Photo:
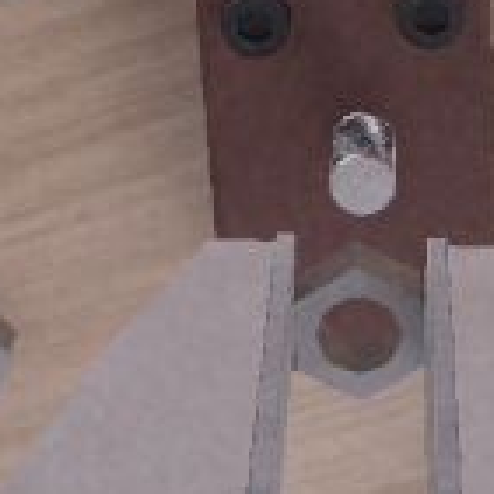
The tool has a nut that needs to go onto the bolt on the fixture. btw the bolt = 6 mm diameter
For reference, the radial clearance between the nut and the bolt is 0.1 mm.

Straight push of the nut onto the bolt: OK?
Yes. It's lined up and straight, so push it straight on.
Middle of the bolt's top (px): x=362, y=185
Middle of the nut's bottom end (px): x=359, y=305
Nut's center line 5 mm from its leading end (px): x=359, y=334
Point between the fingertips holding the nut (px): x=360, y=290
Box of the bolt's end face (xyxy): [329, 155, 395, 215]
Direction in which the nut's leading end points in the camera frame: [0.01, -0.37, 0.93]
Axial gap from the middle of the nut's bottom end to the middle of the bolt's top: 23.9 mm
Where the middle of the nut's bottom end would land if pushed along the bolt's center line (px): x=362, y=185
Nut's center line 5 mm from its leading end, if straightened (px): x=359, y=334
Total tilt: 0.1°
